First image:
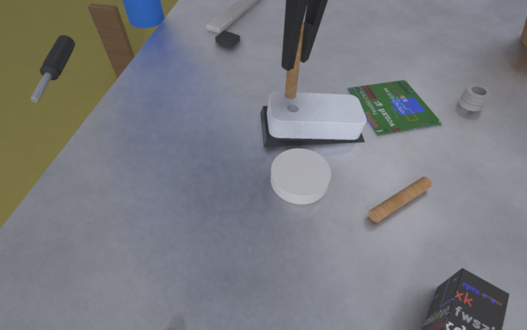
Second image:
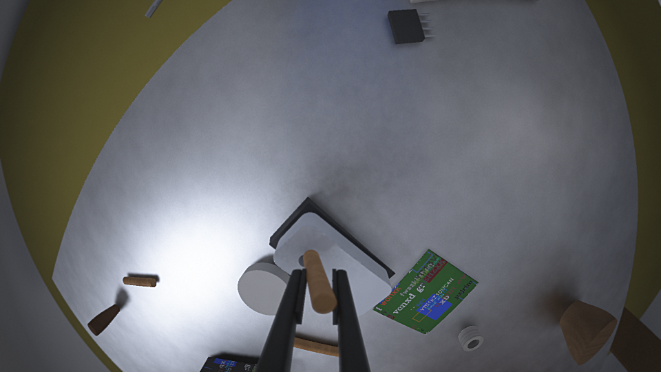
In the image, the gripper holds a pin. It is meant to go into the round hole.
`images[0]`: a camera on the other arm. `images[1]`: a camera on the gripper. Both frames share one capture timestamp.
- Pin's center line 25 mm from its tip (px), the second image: (315, 274)
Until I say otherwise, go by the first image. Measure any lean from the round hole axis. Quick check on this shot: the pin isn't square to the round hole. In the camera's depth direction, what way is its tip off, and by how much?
Toward the camera, 15°
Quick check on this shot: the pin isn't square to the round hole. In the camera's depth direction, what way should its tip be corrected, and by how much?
Away from the camera, 15°
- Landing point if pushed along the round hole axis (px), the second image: (311, 252)
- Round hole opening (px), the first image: (292, 108)
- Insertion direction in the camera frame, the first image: [-0.11, 0.64, 0.76]
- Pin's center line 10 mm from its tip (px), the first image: (291, 84)
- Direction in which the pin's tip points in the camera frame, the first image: [-0.05, 0.83, 0.56]
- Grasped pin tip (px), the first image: (290, 97)
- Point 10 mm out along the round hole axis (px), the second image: (304, 271)
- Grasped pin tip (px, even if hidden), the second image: (311, 257)
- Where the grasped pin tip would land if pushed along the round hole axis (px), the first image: (289, 102)
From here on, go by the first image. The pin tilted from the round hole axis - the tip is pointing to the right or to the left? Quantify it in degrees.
Right, 6°
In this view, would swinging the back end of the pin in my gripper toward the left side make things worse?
Yes
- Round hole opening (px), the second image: (306, 261)
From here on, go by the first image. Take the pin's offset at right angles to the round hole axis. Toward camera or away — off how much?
6.3 mm away from the camera.
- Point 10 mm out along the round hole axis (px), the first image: (294, 97)
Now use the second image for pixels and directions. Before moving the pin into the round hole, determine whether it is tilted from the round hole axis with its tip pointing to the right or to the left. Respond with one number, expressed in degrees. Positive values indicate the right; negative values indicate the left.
-7
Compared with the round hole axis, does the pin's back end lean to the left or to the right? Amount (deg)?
Right, 7°
